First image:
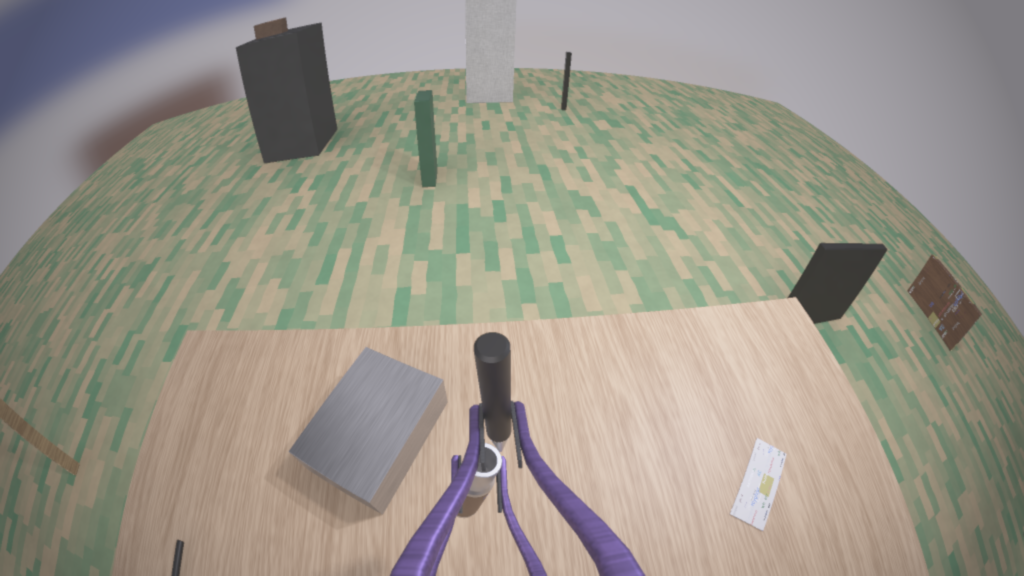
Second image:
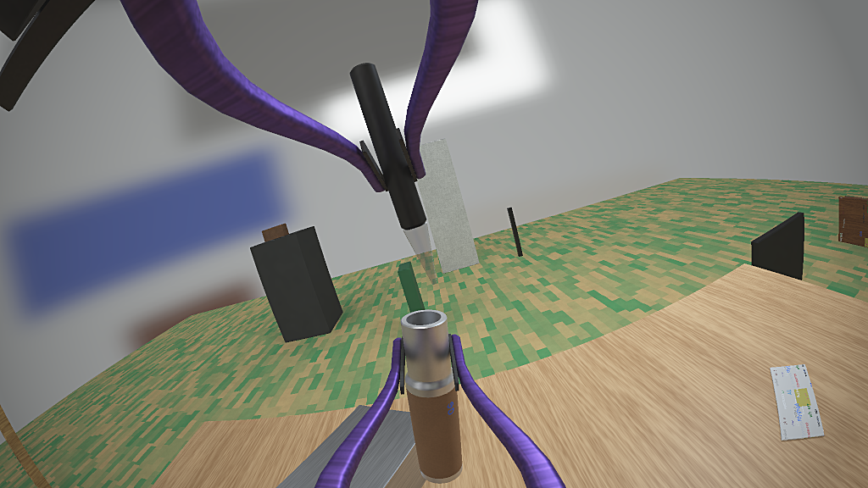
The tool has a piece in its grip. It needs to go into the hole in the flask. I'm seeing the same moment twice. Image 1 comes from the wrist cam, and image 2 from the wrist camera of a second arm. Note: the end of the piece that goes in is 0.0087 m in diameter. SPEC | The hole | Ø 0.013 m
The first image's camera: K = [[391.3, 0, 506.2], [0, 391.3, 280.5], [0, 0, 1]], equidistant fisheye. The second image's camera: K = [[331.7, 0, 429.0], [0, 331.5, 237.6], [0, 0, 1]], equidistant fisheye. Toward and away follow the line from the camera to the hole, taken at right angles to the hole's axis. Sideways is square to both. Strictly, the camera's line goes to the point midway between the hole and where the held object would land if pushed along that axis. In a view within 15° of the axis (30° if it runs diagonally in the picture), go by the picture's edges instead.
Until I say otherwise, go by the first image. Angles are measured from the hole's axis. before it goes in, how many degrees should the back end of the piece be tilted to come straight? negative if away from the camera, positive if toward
-8.4°

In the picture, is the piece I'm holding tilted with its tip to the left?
No
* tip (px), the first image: [500, 450]
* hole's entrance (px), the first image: [483, 459]
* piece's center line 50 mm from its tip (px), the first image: [496, 398]
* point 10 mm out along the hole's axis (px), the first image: [486, 451]
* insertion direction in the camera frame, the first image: [-0.20, 0.72, 0.67]
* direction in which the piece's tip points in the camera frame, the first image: [0.01, 0.69, 0.73]
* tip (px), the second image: [434, 283]
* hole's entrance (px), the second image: [423, 318]
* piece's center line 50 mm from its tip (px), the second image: [388, 147]
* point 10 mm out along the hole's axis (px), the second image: [420, 292]
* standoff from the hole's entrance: 12.9 mm
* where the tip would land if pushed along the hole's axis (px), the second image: [437, 317]
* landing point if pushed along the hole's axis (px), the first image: [494, 460]

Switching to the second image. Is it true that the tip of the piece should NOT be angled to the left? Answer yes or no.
no

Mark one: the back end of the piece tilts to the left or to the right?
left
